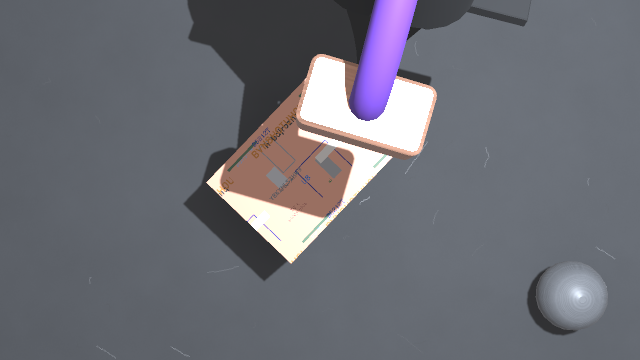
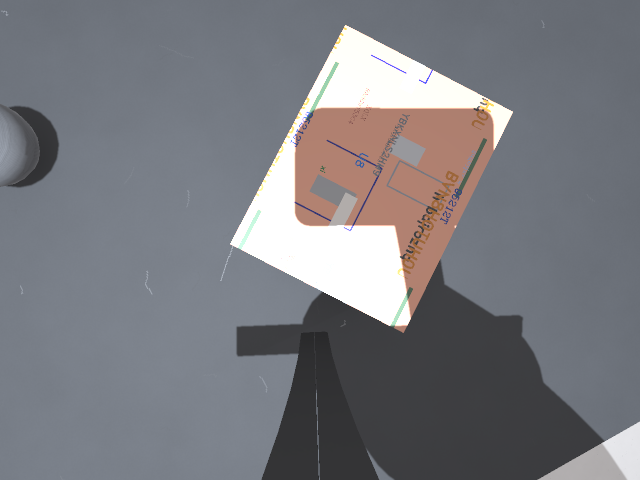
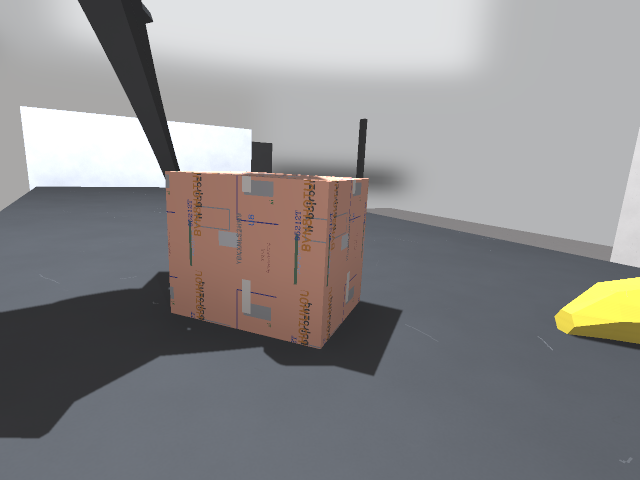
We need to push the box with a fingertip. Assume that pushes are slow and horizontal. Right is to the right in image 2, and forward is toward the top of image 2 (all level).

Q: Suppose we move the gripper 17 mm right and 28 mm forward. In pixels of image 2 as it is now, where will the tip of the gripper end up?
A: [363, 255]

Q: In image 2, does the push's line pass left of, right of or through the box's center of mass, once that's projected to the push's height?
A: Right of it

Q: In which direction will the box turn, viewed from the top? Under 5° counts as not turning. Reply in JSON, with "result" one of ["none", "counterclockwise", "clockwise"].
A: {"result": "counterclockwise"}
